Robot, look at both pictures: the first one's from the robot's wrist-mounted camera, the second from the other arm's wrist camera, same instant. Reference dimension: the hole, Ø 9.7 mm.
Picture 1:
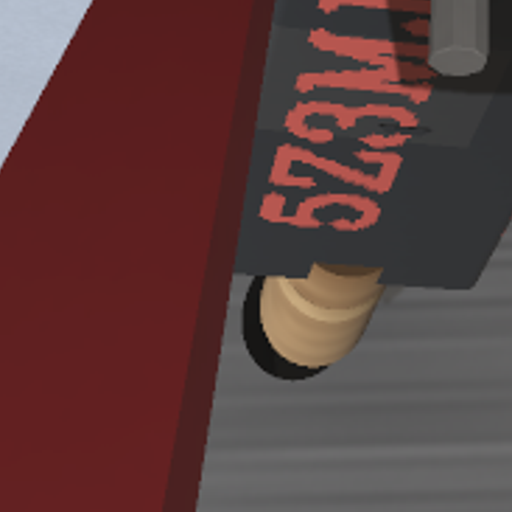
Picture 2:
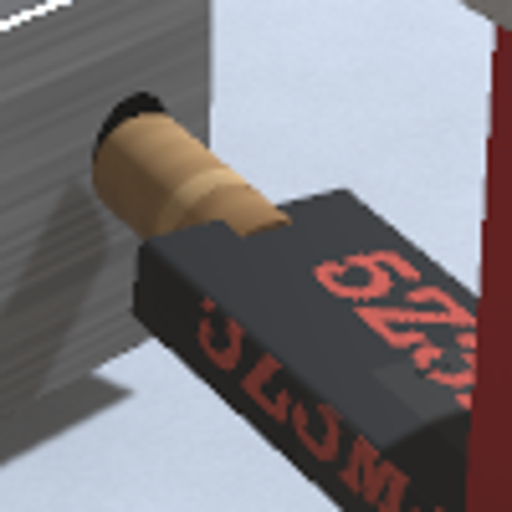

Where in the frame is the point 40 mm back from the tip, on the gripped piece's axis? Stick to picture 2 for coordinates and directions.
[424, 412]
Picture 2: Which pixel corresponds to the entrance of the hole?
[131, 148]
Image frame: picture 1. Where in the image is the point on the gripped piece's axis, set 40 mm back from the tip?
[408, 67]
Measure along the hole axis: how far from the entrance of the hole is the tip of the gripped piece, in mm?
2.1 mm
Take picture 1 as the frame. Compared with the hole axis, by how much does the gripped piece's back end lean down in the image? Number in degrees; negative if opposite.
-7
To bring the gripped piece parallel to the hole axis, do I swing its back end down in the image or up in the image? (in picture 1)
Down
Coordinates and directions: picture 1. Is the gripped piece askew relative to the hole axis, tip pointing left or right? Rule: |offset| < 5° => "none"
Left
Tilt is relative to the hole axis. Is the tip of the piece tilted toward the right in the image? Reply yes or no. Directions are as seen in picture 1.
no
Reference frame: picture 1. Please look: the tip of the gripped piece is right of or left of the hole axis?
Right
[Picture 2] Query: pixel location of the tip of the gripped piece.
[136, 161]
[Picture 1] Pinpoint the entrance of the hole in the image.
[300, 309]
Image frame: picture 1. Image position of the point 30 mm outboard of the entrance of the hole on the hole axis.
[228, 205]
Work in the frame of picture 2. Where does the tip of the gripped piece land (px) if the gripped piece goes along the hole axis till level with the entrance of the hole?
[118, 154]
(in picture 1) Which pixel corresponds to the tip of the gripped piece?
[315, 303]
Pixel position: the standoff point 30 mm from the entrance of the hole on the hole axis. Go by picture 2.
[419, 254]
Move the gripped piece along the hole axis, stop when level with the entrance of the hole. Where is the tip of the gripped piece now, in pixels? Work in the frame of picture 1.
[319, 309]
